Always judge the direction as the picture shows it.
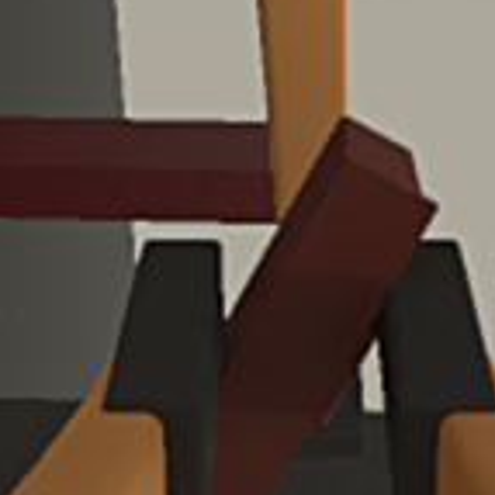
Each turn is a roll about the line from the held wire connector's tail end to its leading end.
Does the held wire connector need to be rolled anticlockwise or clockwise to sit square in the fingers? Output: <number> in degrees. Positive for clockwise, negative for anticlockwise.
-29
